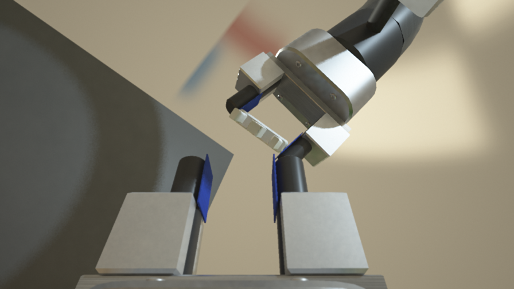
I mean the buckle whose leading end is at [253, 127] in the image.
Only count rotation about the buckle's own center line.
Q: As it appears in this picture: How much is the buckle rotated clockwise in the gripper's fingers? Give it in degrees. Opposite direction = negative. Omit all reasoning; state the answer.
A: -9.6

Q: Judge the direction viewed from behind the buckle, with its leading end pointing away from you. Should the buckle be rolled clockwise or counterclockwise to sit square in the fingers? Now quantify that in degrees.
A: Counterclockwise, 9.6°
